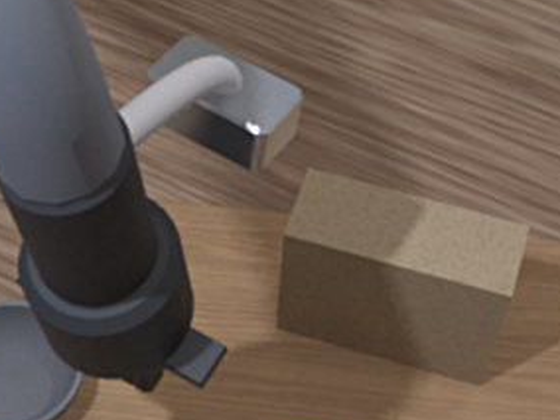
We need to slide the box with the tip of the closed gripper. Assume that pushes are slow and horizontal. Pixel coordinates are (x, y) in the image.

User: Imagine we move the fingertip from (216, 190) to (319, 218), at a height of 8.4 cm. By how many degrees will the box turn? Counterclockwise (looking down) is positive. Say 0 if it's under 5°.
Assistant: 0
